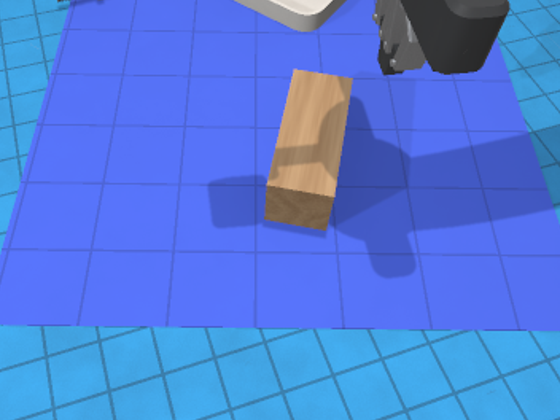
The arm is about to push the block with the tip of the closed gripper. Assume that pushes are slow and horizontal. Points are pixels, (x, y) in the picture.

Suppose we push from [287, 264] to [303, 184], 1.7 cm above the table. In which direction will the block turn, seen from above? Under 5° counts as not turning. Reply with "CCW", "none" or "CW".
none
